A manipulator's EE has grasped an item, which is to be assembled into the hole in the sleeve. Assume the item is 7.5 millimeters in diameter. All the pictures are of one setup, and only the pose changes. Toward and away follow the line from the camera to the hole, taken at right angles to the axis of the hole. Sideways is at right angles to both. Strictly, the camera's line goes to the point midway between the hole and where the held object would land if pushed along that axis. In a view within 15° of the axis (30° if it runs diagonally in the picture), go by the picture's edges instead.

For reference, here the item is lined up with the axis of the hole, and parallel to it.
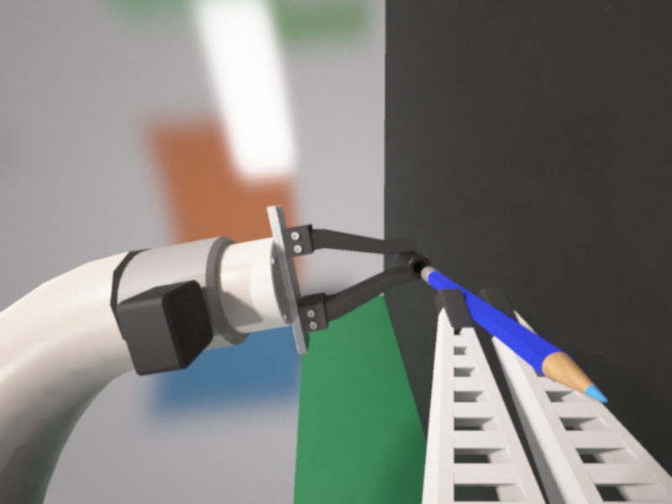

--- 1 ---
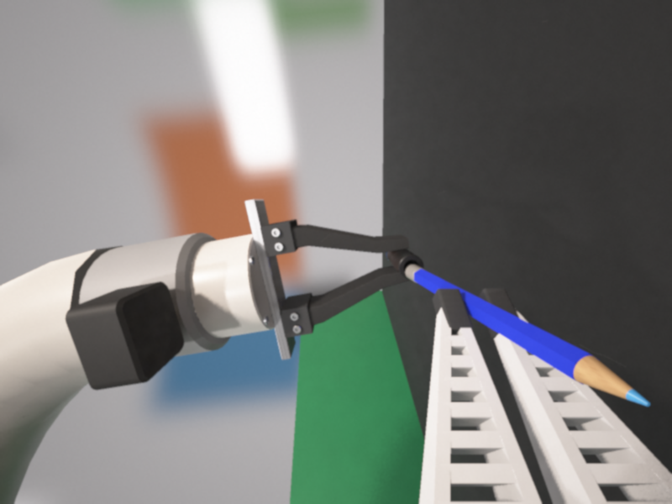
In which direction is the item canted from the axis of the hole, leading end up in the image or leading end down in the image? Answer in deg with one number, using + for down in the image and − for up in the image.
-1

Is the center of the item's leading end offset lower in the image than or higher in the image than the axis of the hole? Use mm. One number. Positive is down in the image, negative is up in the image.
1.7
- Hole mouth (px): [411, 267]

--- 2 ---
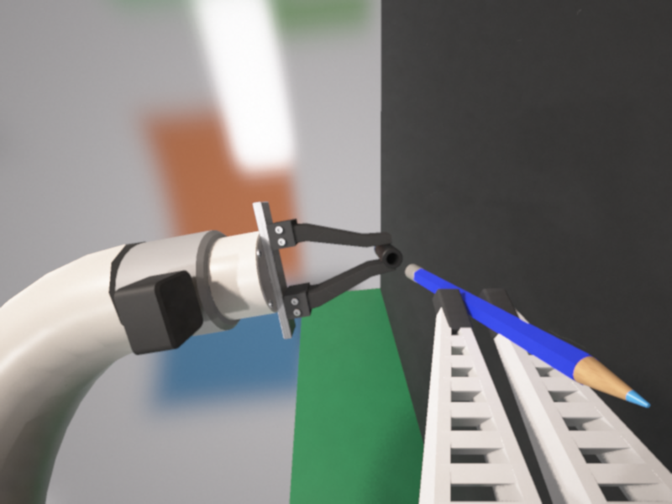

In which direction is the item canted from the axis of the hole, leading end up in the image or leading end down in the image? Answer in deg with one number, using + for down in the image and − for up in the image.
-1

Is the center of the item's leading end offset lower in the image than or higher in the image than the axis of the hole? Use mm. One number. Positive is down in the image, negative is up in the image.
-0.1
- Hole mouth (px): [392, 258]

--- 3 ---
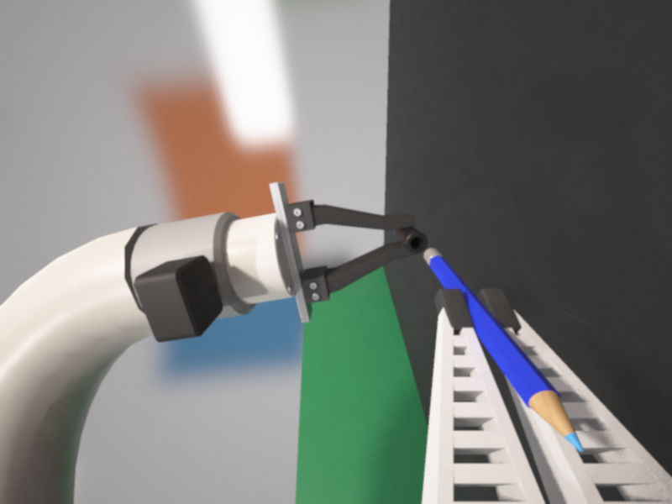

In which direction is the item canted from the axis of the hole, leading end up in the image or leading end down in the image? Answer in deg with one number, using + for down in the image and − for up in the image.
-7

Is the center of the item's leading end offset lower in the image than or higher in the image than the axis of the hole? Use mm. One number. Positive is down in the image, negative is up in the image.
-0.1
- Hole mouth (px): [417, 242]

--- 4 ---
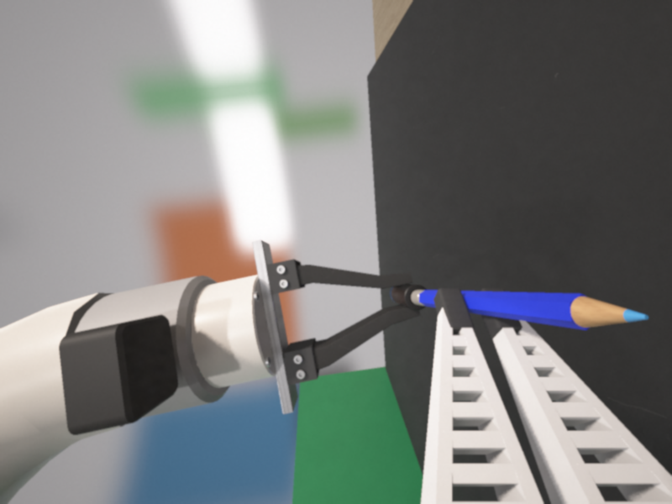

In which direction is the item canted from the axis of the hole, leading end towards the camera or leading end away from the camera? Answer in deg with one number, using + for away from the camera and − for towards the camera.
-6

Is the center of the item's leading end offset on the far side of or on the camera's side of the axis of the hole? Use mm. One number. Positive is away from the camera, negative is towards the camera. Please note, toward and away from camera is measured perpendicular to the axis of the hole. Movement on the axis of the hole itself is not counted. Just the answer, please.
-0.1
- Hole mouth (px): [417, 297]

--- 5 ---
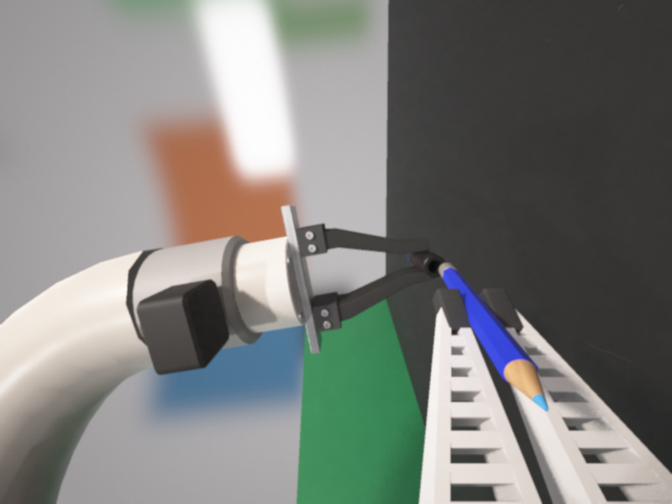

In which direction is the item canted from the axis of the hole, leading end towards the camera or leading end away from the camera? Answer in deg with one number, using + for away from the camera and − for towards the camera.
8
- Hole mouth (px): [435, 266]

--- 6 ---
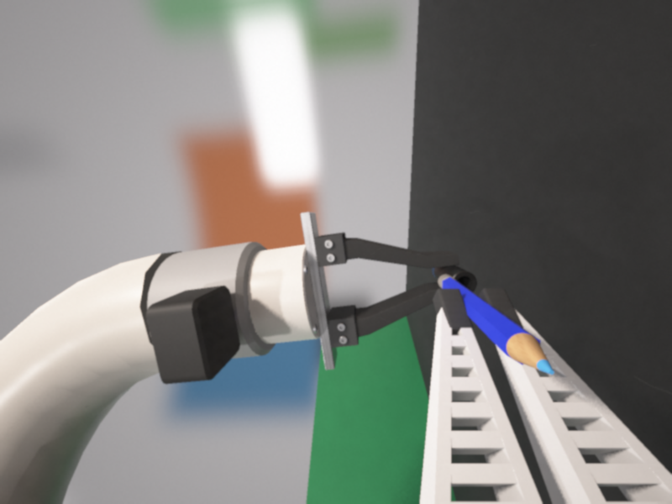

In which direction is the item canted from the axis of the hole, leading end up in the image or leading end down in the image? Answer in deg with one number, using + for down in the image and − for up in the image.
3

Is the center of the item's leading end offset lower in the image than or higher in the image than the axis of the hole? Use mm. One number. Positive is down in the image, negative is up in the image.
-1.3
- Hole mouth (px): [464, 283]
